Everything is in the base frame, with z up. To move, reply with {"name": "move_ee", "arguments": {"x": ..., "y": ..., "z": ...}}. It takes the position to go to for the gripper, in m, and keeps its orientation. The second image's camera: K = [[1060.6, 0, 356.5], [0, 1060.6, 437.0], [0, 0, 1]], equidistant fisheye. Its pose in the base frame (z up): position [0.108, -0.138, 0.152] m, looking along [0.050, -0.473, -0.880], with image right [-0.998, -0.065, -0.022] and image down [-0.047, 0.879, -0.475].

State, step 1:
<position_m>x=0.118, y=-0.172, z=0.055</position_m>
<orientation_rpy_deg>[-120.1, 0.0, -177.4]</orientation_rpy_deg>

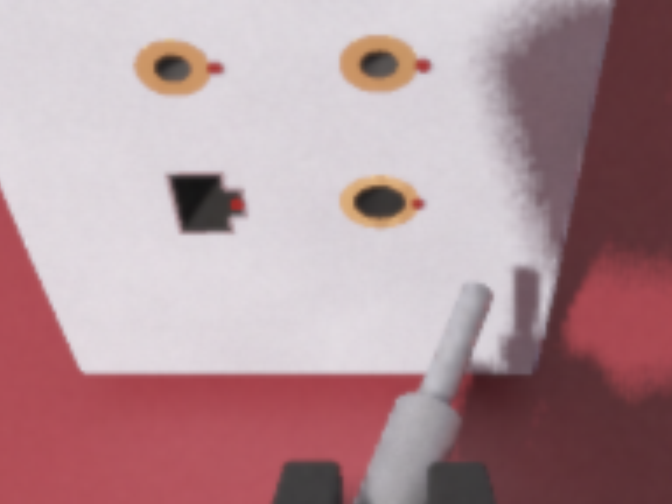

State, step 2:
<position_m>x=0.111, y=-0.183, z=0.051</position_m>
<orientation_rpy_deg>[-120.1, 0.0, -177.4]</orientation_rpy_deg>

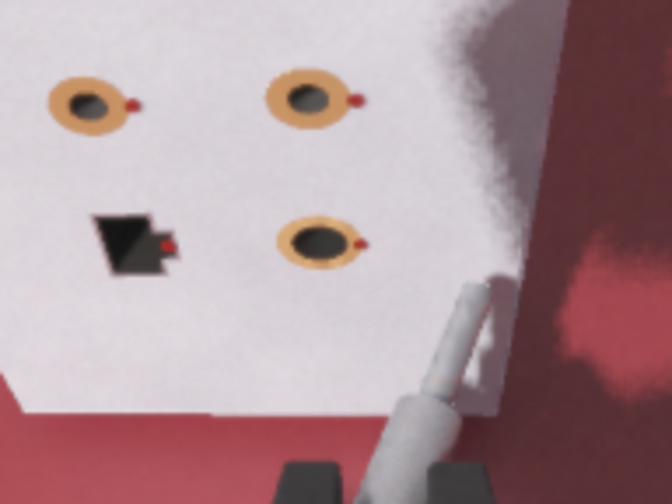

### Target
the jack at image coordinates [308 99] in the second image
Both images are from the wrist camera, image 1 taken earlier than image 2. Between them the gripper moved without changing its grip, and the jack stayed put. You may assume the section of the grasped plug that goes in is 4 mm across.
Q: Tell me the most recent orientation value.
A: [-120.1, 0.0, -177.4]
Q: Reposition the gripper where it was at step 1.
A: {"name": "move_ee", "arguments": {"x": 0.118, "y": -0.172, "z": 0.055}}
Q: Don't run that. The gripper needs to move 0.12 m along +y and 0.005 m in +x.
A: {"name": "move_ee", "arguments": {"x": 0.116, "y": -0.063, "z": 0.051}}
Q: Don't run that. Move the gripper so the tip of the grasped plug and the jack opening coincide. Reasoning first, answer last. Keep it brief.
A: Now at x=0.111, y=-0.183, z=0.051
Move by x=0.020, y=-0.008, z=0.022
x: 0.111 + 0.020 = 0.131
y: -0.183 - 0.008 = -0.191
z: 0.051 + 0.022 = 0.073
Final answer: {"name": "move_ee", "arguments": {"x": 0.131, "y": -0.191, "z": 0.073}}
